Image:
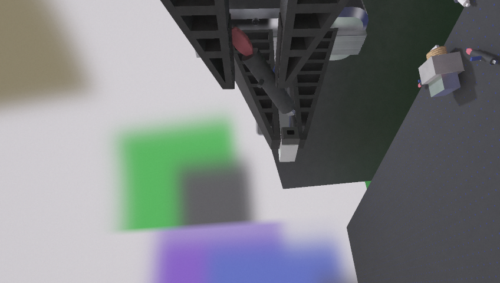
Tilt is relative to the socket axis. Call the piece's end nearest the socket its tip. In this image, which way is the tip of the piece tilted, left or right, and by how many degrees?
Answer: Right, 33.2 degrees
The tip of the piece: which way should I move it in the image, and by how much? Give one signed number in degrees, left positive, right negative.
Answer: 33.2°
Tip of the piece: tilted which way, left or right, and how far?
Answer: 33.2° to the right
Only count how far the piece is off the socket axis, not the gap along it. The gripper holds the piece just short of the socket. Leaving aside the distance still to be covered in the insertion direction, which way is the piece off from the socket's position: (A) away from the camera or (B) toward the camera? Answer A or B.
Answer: A
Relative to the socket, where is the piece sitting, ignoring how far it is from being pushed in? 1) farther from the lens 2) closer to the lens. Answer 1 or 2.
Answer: 1
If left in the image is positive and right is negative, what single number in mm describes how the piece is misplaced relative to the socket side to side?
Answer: +1.1 mm
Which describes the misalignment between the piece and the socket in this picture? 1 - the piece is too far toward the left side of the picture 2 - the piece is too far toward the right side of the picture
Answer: 1
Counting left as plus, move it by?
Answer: -1.1 mm
